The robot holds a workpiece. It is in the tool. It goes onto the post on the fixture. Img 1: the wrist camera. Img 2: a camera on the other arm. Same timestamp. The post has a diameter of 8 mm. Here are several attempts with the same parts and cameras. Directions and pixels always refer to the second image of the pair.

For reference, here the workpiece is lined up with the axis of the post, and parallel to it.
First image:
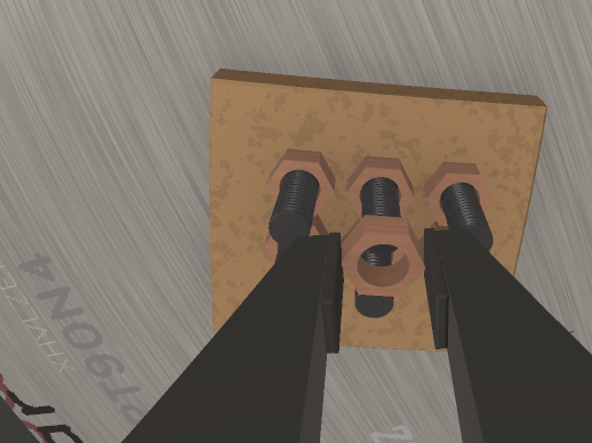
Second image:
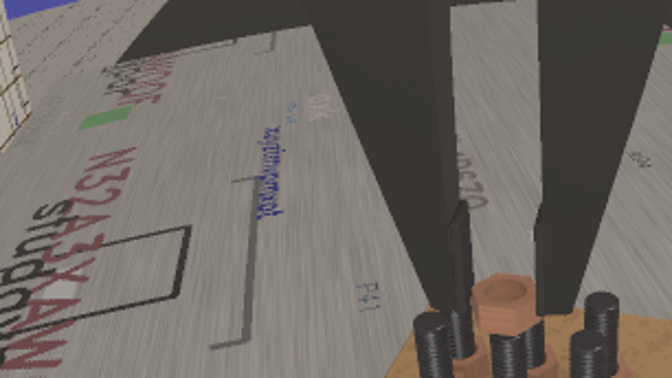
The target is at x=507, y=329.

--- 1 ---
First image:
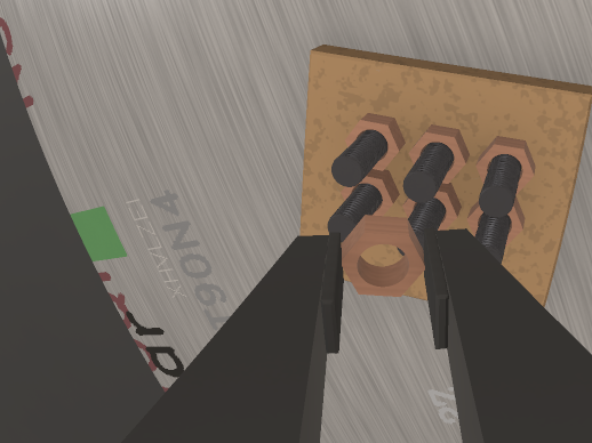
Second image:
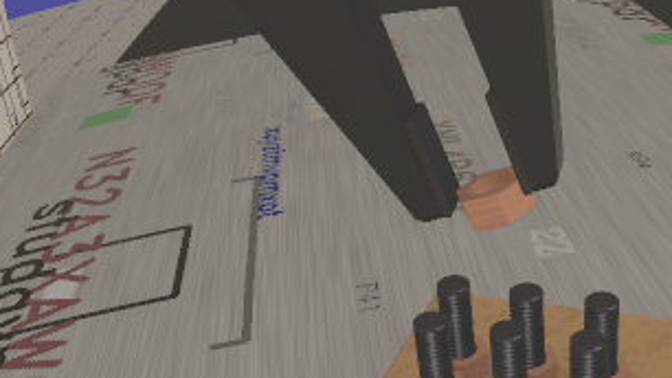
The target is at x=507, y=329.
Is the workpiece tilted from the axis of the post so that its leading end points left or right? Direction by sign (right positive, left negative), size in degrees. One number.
18
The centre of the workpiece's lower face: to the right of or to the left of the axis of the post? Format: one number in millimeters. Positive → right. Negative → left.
0.1
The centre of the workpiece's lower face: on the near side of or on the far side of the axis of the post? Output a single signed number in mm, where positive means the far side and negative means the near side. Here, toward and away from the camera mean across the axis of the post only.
-0.1
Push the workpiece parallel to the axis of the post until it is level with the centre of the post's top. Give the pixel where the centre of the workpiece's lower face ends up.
x=508, y=329
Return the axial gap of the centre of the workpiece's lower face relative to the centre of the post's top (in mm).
27.5 mm

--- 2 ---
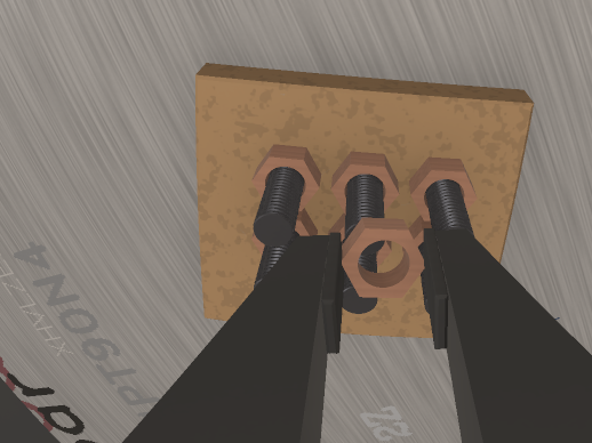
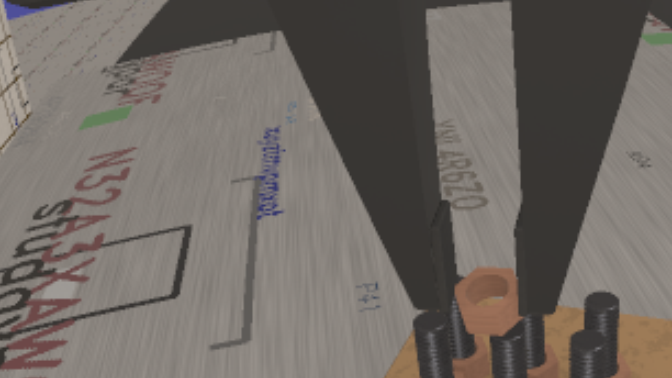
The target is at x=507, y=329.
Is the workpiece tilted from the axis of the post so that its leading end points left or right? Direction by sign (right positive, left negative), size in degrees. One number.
8
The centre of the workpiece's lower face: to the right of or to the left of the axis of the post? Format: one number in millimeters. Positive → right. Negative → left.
-2.7
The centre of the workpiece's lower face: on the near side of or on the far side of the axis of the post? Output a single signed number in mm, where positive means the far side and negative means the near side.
0.3
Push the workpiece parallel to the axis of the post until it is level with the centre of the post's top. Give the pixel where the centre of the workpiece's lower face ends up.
x=494, y=329
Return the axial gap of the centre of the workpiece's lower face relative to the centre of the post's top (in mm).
4.4 mm

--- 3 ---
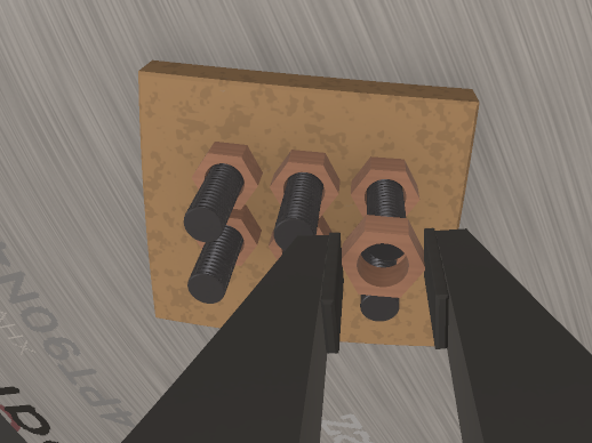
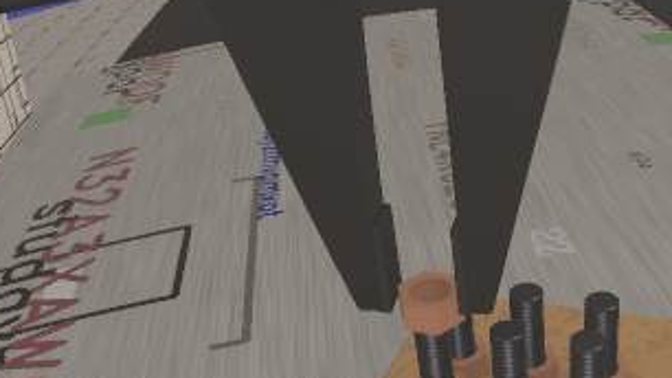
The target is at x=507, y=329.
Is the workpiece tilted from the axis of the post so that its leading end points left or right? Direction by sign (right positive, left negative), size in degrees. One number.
-1
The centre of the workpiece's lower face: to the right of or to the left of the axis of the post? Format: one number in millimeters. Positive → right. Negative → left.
-15.5
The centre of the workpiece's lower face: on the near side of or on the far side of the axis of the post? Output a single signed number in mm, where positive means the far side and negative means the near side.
5.2
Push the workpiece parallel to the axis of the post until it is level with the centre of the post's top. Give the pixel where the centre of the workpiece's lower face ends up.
x=433, y=322
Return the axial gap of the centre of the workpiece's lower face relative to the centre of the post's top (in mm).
1.8 mm

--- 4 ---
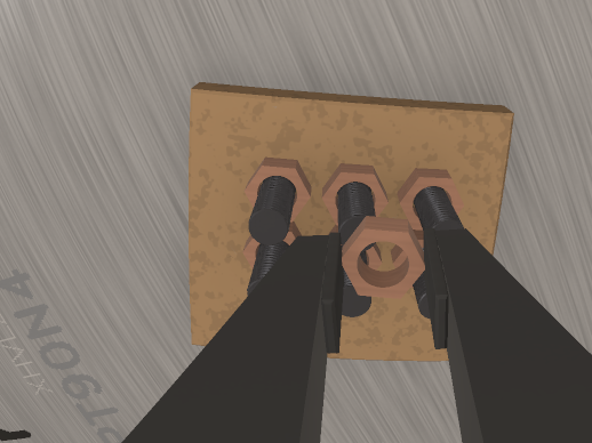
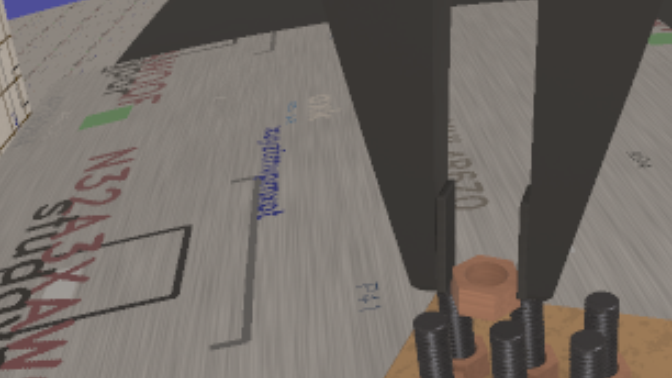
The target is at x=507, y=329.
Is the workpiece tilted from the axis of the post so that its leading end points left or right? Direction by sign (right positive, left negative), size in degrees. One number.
-5
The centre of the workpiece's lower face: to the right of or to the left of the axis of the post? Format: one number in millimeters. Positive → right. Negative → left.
-4.2
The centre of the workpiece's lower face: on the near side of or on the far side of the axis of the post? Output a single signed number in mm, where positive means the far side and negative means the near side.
1.0
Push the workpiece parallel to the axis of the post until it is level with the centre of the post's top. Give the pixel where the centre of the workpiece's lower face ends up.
x=487, y=328
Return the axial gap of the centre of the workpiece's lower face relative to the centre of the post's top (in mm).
6.8 mm

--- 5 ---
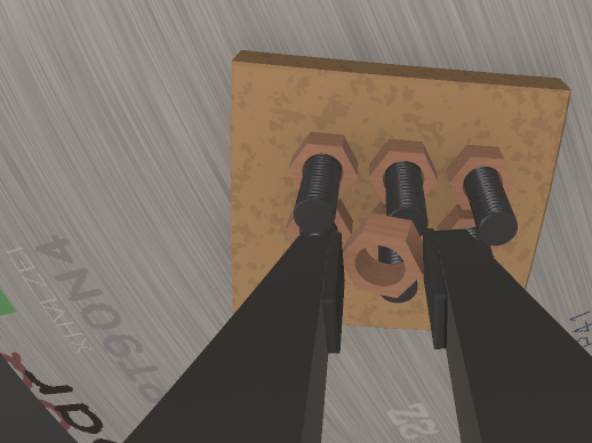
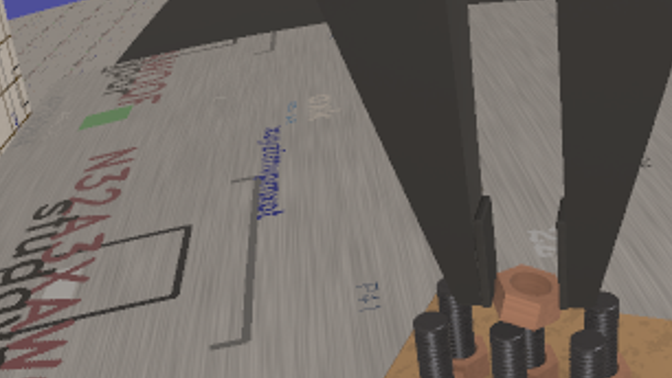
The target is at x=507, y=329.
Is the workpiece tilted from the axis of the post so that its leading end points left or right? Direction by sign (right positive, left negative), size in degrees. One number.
-13
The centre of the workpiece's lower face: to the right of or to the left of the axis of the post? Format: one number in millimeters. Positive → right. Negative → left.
3.9
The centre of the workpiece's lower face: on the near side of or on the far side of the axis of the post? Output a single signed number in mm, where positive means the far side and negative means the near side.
1.1
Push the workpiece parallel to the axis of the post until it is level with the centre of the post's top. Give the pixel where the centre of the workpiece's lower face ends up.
x=525, y=325
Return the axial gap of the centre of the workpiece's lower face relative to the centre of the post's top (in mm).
3.8 mm
